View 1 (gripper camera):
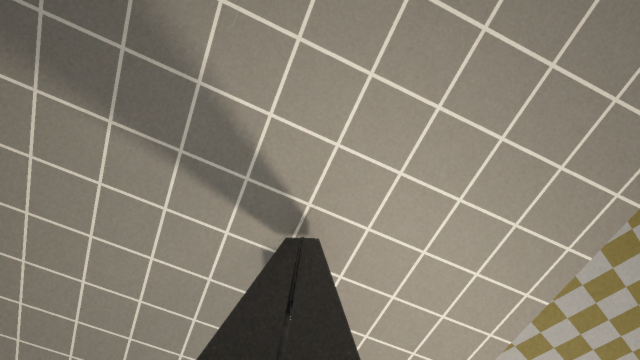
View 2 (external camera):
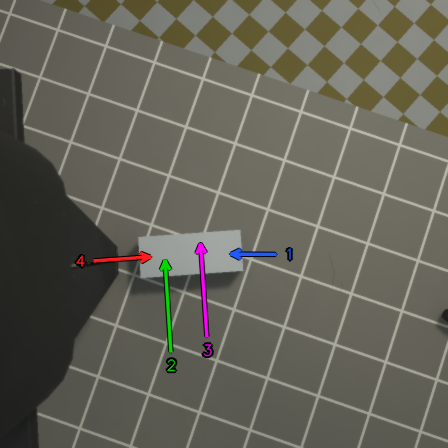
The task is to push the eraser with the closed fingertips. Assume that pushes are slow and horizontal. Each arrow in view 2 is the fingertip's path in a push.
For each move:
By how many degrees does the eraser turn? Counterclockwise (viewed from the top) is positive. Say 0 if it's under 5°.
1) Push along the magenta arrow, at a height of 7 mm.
26
